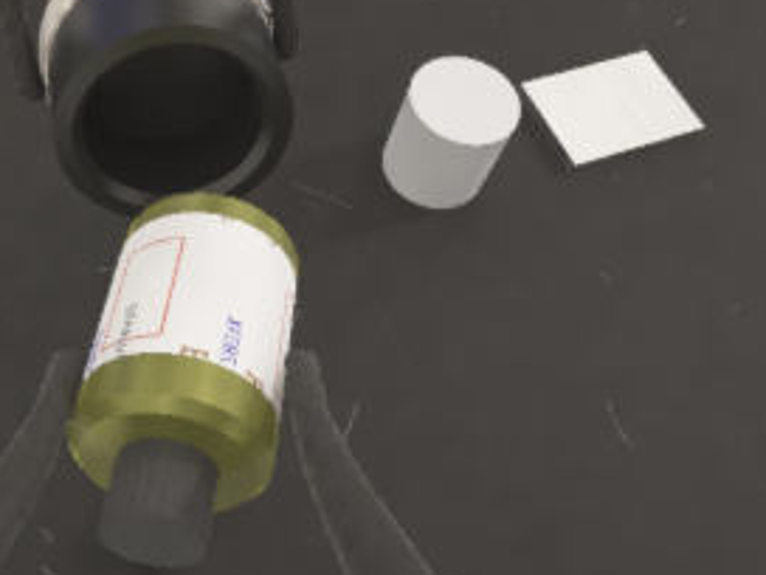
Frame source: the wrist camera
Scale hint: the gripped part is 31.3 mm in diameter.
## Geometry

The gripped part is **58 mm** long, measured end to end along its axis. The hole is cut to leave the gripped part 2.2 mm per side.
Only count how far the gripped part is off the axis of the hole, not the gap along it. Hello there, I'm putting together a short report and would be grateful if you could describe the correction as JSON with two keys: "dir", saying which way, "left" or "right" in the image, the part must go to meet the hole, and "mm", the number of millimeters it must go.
{"dir": "left", "mm": 2.1}
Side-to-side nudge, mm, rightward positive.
-2.1 mm
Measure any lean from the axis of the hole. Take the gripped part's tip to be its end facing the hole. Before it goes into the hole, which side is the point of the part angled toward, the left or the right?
It's angled toward the right.
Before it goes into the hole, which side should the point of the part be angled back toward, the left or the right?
It should be angled back toward the left.
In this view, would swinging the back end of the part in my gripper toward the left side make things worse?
Yes
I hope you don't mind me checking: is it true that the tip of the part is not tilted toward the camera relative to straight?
Yes
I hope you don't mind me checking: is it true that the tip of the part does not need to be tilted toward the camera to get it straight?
No
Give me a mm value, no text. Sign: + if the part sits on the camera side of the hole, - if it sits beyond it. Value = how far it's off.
-8.0
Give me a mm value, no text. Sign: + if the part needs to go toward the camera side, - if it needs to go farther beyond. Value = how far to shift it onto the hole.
8.0
